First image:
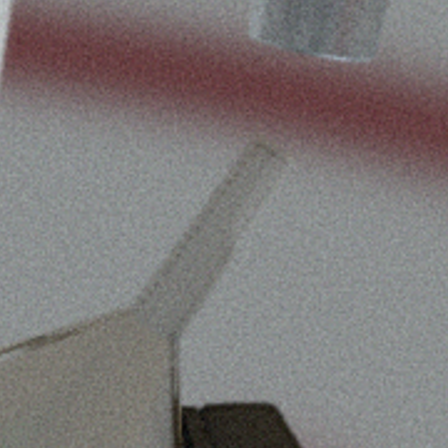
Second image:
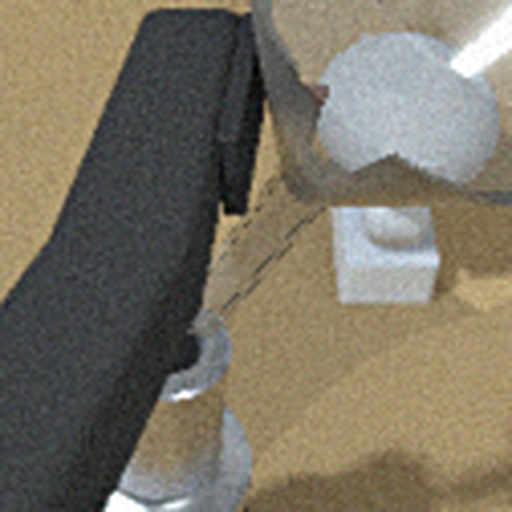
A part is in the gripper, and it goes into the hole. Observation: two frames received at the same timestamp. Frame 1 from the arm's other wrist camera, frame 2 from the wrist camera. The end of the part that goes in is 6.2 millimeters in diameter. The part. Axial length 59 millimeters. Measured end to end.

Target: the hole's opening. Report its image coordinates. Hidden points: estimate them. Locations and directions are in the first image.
(309, 47)
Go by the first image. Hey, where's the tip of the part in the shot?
(276, 146)
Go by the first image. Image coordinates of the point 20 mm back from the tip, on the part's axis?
(172, 297)
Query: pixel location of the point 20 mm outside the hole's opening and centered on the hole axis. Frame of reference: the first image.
(271, 219)
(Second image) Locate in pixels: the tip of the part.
(198, 315)
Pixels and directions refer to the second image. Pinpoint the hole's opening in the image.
(171, 345)
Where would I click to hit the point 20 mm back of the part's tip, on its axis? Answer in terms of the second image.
(290, 201)
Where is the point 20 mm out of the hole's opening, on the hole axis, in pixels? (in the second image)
(185, 216)
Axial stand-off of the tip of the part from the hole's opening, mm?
10.5 mm
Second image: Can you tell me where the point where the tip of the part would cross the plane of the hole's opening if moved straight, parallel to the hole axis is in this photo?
(190, 381)
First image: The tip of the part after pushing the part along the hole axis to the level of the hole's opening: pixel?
(297, 51)
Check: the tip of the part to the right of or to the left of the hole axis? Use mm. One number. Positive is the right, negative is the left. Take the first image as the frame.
-1.1
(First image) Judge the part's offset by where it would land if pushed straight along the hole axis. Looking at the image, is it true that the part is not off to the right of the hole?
Yes
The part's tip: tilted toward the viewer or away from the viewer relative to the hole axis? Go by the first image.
Away
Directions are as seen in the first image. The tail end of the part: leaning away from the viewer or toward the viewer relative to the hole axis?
Toward
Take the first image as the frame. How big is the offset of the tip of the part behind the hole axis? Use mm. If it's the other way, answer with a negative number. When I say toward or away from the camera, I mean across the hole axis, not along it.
-5.1
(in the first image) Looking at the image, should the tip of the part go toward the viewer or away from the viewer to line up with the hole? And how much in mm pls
5.1 mm away
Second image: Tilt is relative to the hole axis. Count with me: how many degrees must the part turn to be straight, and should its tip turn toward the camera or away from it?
3 degrees, toward the camera.
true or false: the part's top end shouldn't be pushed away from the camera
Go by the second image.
false
